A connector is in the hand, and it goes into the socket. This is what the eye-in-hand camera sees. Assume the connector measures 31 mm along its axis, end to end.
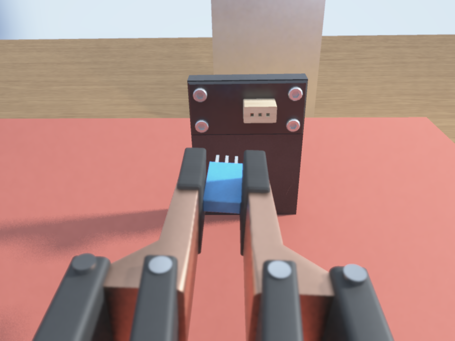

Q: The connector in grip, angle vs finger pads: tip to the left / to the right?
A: right

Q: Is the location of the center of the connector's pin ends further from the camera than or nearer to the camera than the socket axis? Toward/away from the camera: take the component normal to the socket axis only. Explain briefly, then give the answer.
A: Tip at (227, 156), socket at (260, 114)
Gap along the axis ≈ 35.0 mm
Pushed straight in, it lands at (228, 120)
Its miss has a component of 3.3 px further from the camera
Scale that way ≈ 2.08 px/mm
Offset = 3.3 / 2.08 = 1.6 mm
Answer: further

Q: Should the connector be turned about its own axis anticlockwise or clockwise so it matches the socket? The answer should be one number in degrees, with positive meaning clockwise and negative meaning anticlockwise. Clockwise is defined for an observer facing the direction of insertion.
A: -3

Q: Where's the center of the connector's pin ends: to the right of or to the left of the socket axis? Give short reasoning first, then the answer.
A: Tip at (227, 156), socket at (260, 114)
Gap along the axis ≈ 35.0 mm
Pushed straight in, it lands at (228, 120)
Its miss has a component of 32.0 px to the left
Scale that way ≈ 2.24 px/mm
Offset = 32.0 / 2.24 = 14.3 mm
Answer: left

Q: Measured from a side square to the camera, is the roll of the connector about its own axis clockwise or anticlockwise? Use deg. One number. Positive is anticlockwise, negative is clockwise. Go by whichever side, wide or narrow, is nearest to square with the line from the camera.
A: 3
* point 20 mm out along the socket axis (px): (263, 133)
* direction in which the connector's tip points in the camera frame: [0.05, -0.53, 0.85]
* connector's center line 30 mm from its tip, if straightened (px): (225, 203)
